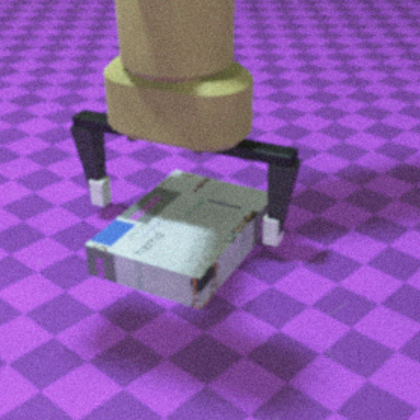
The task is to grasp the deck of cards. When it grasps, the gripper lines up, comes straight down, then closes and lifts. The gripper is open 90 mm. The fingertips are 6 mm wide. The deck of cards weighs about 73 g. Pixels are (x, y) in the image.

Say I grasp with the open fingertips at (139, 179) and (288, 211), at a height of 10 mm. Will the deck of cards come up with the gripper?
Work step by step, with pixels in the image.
Way in: clear.
The fingers overlap it by 7 mm from their tips.
Width at the pads: 61 mm
Once gripped, the pads press on it head-on.
Weight: about 73 g
Center of mass: (187, 232), 38 mm horizontally from the middle of where it's gripped
The pads can hold that.
Answer: Yes.
